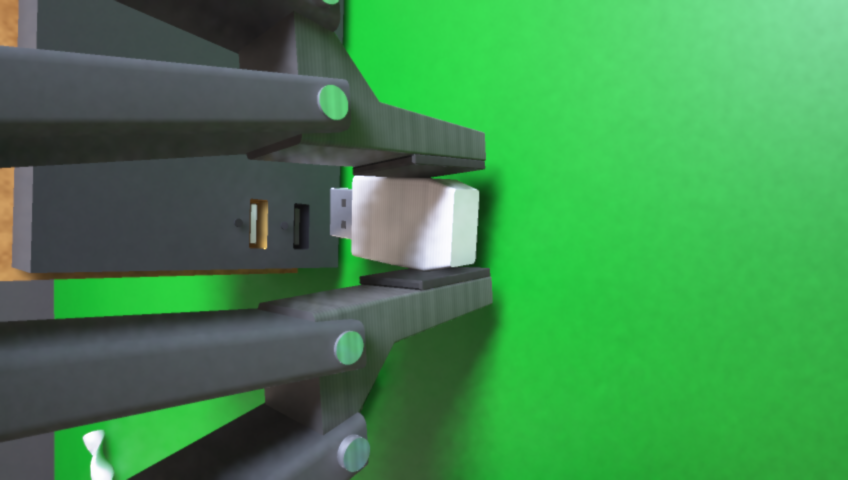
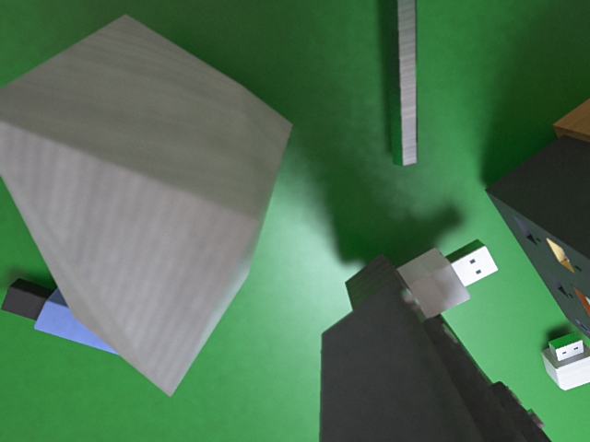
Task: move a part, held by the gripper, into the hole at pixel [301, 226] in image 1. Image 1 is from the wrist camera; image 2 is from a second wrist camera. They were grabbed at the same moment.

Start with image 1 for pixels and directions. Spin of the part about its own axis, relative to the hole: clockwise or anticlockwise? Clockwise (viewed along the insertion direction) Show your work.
Across its tip, its midline runs from (336, 235) to (337, 188)
Matched to the hole, that would run from (334, 235) to (339, 188)
So it's rolled about 6° anticlockwise
Final answer: anticlockwise
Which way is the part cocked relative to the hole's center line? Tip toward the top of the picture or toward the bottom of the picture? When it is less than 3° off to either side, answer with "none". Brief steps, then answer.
Tip at (337, 211)
30 mm back along its center line: (423, 222)
If it were straight, that would be at (424, 205)
The difference has a component of 16.6 px toward the bottom of the picture
At about 4.74 px/mm, that's 16.6 / 4.74 = 3.5 mm
Its rear end leans asin(3.5 / 30) = 7° that way, so its tip points toward the top of the picture
Final answer: up
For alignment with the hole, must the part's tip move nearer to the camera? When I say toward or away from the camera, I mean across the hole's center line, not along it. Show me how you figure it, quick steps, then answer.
Image 1: tip at (337, 211), hole at (301, 226)
Image 2: tip at (488, 254), hole at (525, 230)
Let g be the gap along the axis, d the offset away from image 1's camera, and s the offset downward in image 1
s ≈ -3.4 mm
In image 1 it looks 9.0 mm out along the axis: 0.54 g + 0.84 d + 0.02 s = 9.0
In image 2 it looks 12.5 mm out along the axis: 0.98 g + 0.14 d - 0.14 s = 12.5
Solving: g = 11.8 mm, d = 3.2 mm
Final answer: yes
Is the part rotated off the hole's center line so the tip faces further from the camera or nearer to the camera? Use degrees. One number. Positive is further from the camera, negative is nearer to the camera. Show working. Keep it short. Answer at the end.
If it were straight, the part would be seen about 37° from end-on
It's seen about 37° from end-on
Its rear end leans 37 - 37 = 0°
Final answer: 0
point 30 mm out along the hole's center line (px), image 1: (376, 223)
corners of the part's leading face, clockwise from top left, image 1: (330, 188), (344, 188), (343, 234), (329, 235)
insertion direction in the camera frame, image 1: [-0.75, -0.01, 0.66]
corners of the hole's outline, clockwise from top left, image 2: (512, 214), (524, 223), (538, 246), (526, 237)
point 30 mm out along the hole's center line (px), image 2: (438, 284)
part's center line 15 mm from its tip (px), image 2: (445, 276)
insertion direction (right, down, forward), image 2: [0.72, -0.62, -0.31]
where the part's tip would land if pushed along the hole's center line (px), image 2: (522, 232)
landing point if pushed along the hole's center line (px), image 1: (310, 213)
